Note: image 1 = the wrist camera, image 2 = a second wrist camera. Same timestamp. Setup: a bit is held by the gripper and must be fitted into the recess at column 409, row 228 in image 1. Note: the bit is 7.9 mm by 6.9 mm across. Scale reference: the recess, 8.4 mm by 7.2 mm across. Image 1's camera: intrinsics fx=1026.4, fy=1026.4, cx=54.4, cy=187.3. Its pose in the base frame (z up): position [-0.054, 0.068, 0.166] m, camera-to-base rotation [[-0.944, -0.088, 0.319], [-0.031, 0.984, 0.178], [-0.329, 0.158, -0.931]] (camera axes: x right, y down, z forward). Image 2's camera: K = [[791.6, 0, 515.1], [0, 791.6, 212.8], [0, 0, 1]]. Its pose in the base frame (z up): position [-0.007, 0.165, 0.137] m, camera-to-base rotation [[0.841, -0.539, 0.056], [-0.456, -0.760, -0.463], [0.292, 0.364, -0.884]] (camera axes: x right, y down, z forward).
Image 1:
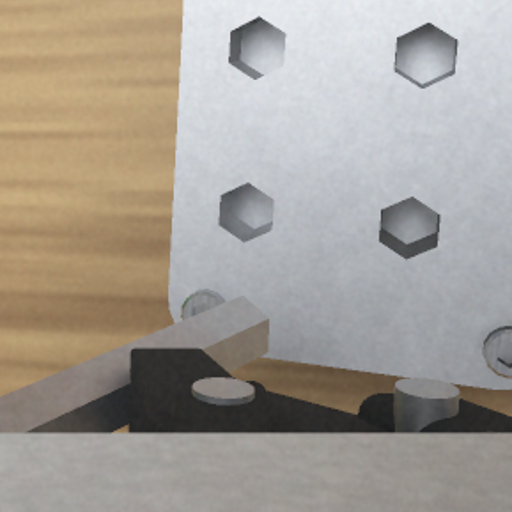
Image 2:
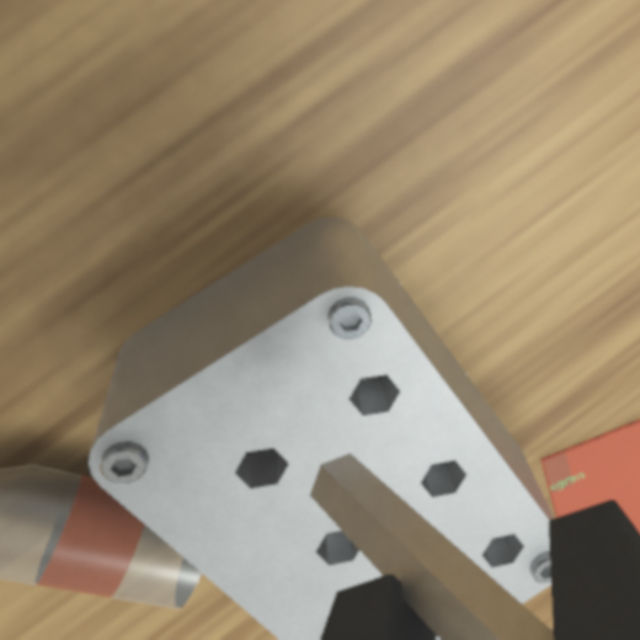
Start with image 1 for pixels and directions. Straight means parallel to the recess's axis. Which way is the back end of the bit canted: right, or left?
It's canted left.
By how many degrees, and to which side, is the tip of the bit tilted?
22° to the right
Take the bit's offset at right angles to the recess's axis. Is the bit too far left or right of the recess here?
left
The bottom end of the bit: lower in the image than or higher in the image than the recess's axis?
Lower
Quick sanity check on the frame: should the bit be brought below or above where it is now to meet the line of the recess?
Above
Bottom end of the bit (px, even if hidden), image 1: (244, 327)
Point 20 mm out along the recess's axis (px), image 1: (407, 263)
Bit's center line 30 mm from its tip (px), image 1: (72, 407)
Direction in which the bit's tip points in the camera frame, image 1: [0.66, -0.14, 0.73]
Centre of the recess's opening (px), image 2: (262, 468)
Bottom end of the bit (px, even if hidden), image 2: (337, 481)
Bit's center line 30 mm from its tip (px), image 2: (460, 601)
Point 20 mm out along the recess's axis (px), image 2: (263, 563)
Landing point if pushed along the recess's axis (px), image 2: (322, 375)
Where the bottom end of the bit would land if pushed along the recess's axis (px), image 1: (273, 275)
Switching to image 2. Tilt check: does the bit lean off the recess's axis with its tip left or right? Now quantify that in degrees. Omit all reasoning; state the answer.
Left, 18°
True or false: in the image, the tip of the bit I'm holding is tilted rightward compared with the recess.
False
